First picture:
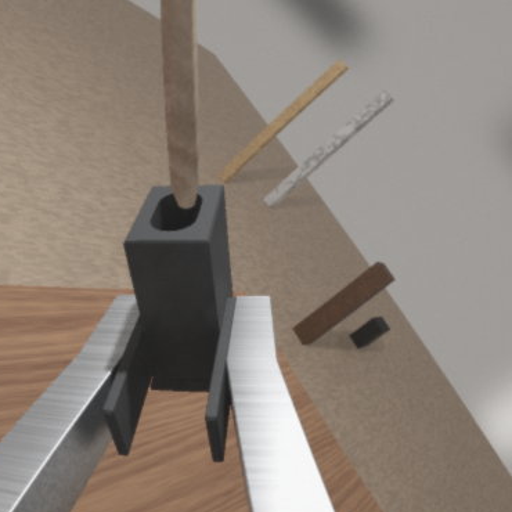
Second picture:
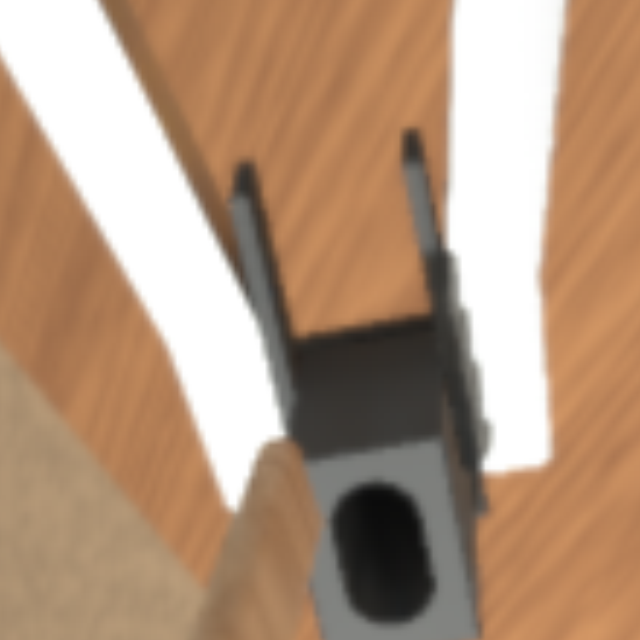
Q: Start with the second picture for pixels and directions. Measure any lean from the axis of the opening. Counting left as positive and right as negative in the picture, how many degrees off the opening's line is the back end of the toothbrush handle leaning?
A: 2°

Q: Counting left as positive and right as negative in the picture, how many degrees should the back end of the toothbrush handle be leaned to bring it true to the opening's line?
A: -2°

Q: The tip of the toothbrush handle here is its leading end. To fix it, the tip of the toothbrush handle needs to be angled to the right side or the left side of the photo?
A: It needs to be angled to the left side.

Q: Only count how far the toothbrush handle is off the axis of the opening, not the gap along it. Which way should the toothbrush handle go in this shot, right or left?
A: It should go right.

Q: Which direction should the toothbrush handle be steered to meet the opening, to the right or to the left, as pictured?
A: It should be steered to the right.

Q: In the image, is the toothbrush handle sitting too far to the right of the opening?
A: No

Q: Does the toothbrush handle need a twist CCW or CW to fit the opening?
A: It needs a 6° twist CW.

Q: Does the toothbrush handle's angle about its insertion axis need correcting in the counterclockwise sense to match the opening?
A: No.

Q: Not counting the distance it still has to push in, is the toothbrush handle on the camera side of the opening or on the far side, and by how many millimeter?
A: On the camera side, 11 mm.

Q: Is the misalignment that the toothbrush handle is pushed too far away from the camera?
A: No
